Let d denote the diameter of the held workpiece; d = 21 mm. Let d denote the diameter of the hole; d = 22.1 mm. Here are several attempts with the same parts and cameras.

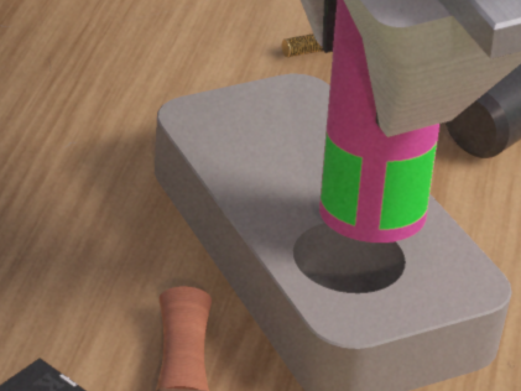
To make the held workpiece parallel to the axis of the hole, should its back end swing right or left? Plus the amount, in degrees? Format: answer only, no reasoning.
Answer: 2.0° right
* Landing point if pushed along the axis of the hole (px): (368, 236)

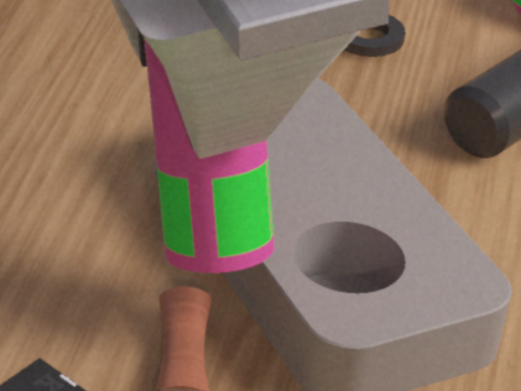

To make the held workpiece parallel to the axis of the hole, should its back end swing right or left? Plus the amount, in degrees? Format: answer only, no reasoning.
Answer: 9.5° right
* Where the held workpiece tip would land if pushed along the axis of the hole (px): (218, 267)

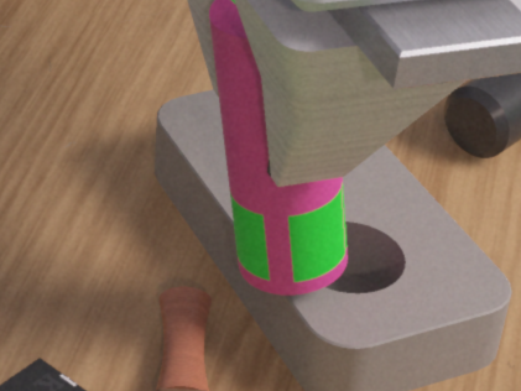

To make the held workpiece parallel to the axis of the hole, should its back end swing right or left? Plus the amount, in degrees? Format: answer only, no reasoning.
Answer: 9.2° right
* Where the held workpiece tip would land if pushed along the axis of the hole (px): (291, 270)

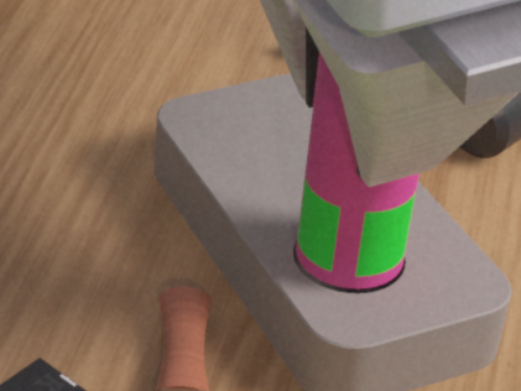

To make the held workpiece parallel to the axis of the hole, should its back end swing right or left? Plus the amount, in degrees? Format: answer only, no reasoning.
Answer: 0.0°
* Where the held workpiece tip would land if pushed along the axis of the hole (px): (349, 256)

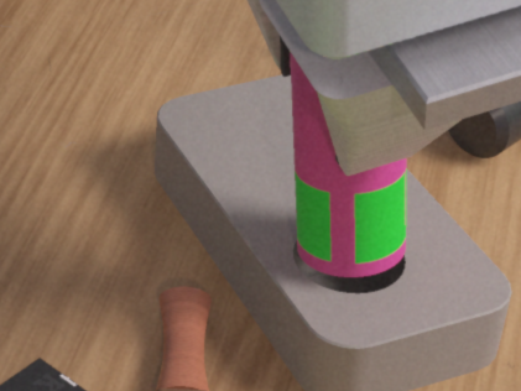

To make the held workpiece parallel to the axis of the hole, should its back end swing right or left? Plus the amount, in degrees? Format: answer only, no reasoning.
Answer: 7.7° right
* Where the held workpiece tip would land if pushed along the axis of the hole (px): (349, 256)

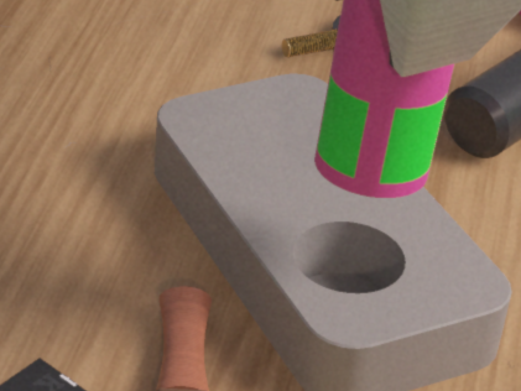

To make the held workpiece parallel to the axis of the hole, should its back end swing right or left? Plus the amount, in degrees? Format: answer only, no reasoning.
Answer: 2.6° left
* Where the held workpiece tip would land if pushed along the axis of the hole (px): (355, 265)

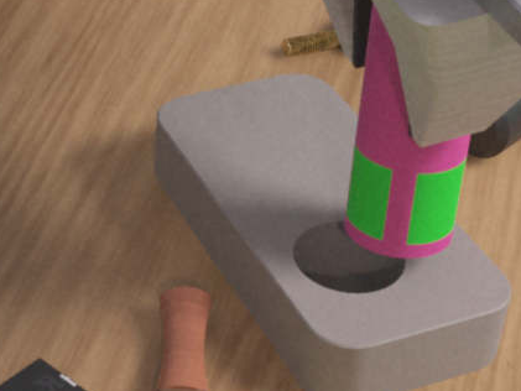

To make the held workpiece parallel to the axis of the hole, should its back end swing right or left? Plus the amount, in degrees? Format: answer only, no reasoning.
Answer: 0.8° right
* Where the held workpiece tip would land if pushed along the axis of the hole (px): (394, 249)

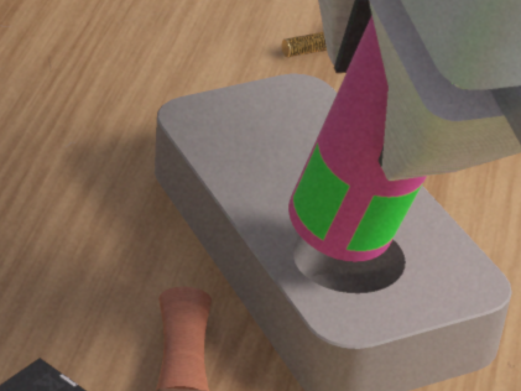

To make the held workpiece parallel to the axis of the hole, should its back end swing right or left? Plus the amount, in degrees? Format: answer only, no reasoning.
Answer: 12.8° left
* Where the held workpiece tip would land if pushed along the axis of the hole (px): (335, 258)
